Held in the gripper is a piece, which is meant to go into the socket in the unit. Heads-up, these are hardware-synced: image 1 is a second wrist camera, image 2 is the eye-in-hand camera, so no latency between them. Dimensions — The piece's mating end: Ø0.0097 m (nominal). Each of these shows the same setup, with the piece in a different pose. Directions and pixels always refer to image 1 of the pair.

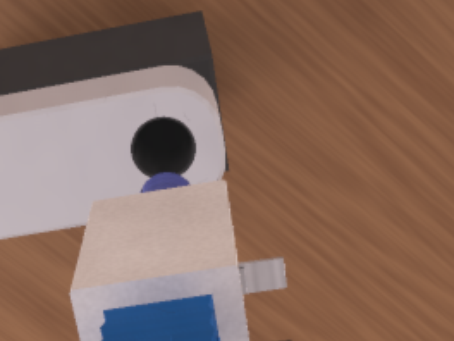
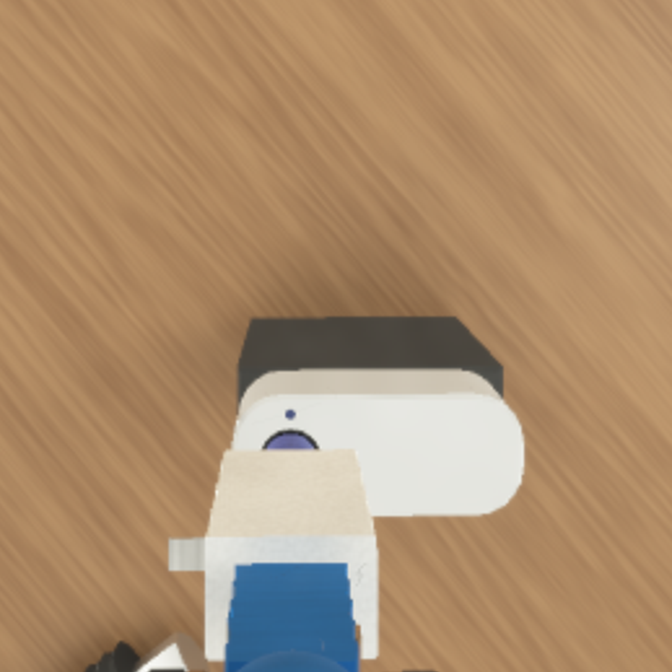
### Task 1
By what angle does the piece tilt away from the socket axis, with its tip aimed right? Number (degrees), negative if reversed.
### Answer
+1
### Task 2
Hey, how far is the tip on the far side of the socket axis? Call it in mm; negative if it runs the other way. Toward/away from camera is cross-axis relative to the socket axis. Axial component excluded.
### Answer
+4.7
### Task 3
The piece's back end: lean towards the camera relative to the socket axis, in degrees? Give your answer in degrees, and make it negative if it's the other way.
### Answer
0
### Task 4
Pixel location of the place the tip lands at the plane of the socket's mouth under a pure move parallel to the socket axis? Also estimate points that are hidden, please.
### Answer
(167, 173)

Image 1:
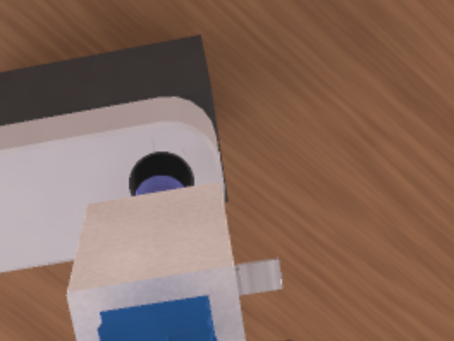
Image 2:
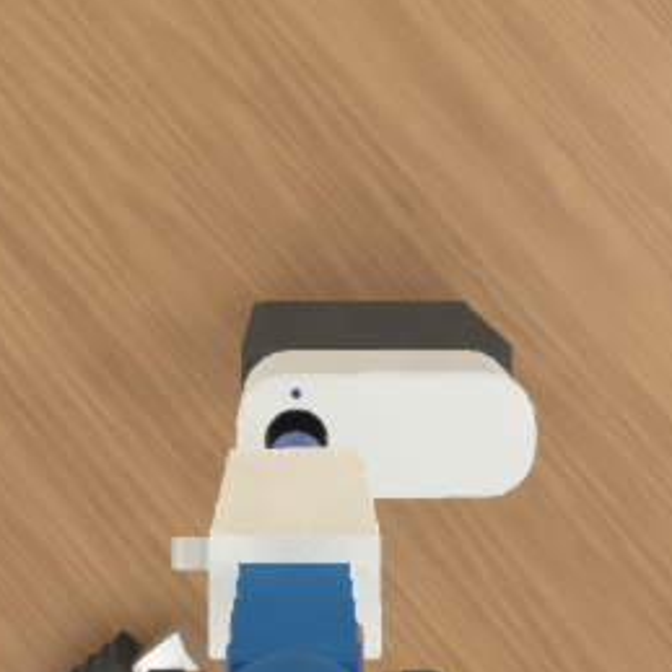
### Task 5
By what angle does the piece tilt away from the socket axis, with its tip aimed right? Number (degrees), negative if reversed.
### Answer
0
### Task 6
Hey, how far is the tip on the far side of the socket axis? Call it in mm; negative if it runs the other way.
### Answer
0.0
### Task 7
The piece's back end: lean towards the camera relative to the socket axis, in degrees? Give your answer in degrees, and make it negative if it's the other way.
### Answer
0
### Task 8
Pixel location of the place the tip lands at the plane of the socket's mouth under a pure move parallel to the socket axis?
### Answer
(161, 183)

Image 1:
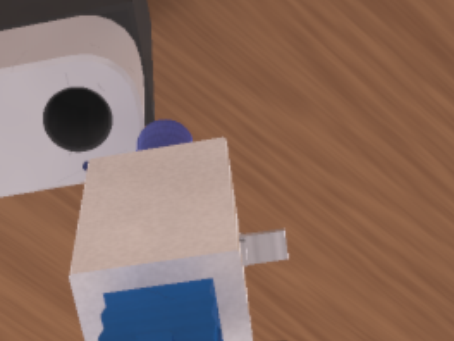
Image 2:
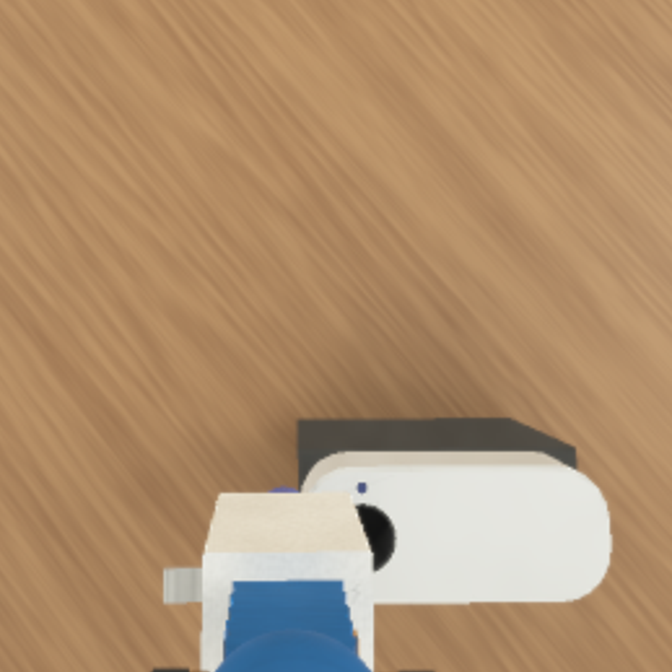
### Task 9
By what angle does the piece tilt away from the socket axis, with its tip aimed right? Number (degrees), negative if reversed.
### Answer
+2
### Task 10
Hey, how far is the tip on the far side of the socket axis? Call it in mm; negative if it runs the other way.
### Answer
+2.0
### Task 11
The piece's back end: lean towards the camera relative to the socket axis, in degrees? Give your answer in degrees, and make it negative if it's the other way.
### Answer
+2
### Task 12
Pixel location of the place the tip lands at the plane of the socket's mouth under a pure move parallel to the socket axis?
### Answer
(164, 133)

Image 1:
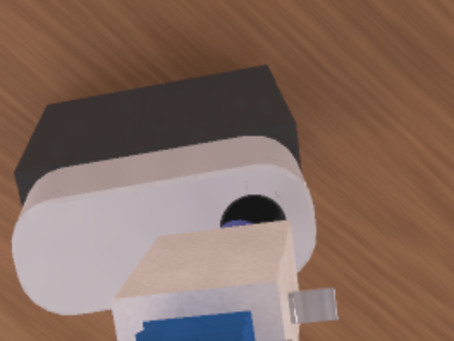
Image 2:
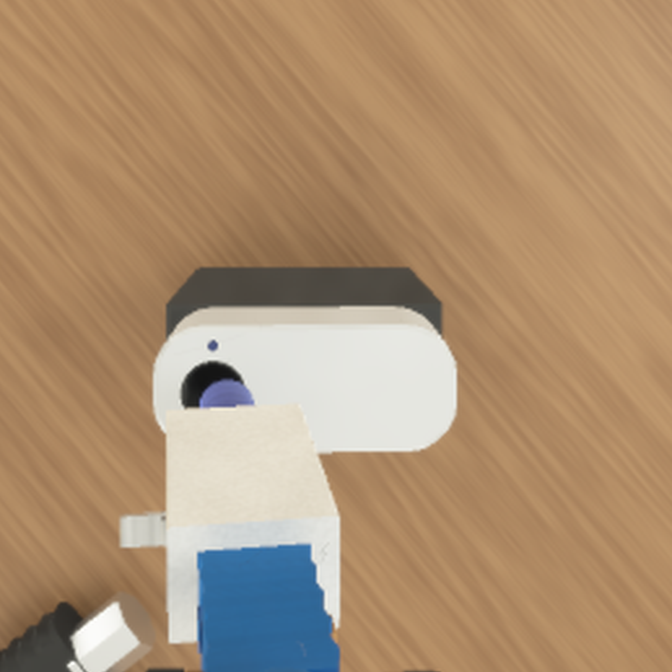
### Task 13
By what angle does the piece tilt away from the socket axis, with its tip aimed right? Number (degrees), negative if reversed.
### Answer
+7
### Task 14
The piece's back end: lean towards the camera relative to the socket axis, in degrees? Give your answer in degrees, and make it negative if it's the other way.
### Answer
+9
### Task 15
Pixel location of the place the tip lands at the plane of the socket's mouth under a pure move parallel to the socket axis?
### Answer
(236, 229)
